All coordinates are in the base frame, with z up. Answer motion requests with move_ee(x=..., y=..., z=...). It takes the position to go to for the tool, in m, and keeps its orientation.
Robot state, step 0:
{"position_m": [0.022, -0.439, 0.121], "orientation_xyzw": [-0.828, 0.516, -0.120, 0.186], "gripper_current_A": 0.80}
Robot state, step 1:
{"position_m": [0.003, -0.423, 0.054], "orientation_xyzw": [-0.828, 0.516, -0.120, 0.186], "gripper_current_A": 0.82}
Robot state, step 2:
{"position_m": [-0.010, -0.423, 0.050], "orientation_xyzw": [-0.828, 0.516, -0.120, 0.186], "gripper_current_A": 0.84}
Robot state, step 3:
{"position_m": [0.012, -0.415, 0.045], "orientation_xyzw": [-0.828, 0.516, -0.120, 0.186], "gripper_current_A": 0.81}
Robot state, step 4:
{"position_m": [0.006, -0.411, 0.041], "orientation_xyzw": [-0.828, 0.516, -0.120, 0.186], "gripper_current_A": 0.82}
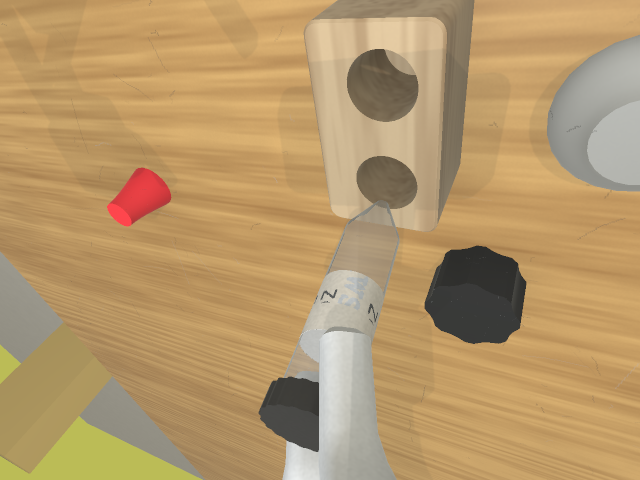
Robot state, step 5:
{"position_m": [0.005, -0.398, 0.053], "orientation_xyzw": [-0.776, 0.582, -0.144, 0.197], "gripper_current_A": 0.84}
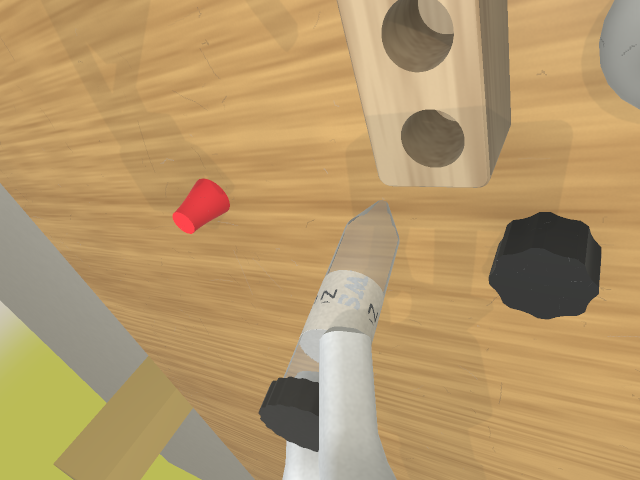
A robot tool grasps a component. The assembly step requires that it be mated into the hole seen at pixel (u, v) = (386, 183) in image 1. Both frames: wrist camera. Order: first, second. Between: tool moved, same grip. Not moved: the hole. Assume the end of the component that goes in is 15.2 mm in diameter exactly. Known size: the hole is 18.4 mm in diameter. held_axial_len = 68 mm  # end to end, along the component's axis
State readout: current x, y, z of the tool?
[0.005, -0.398, 0.053]
